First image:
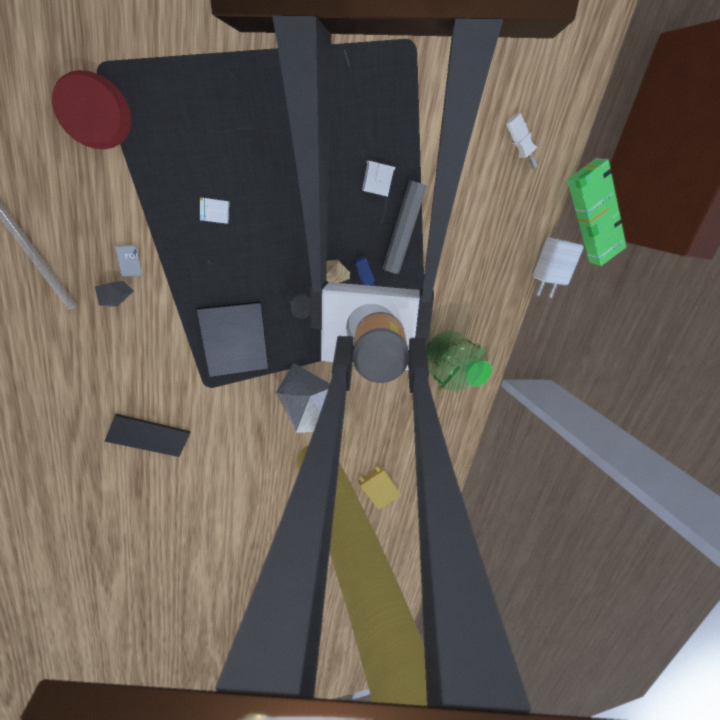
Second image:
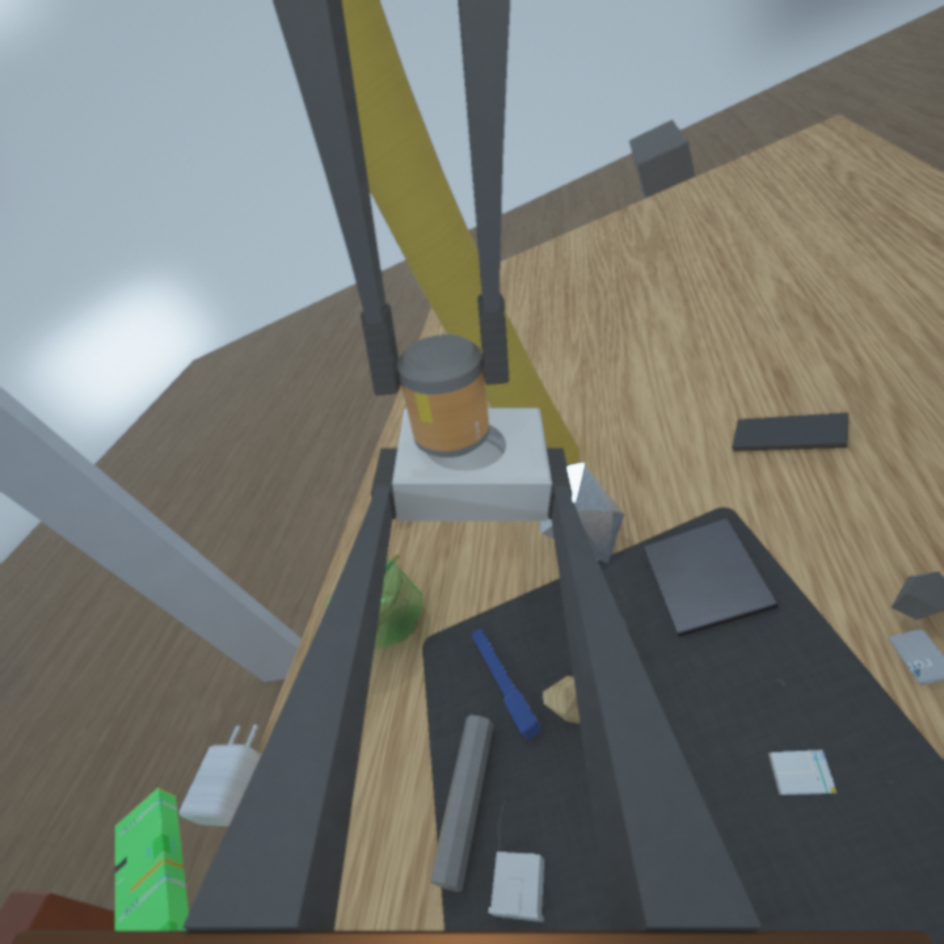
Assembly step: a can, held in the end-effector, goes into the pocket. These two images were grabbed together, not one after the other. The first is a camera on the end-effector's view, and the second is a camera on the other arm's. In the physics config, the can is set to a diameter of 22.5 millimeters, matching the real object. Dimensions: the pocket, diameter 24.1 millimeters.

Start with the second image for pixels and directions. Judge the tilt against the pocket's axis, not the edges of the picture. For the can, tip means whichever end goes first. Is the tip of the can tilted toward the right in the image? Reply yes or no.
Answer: yes
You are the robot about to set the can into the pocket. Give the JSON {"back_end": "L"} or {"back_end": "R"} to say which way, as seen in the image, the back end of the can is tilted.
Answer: {"back_end": "L"}
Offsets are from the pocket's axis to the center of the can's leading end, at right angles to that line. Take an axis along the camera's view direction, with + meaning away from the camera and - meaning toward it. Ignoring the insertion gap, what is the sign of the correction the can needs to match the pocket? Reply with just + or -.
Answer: -
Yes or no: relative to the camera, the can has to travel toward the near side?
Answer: Yes
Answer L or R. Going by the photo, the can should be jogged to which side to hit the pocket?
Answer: R
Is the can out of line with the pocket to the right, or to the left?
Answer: left
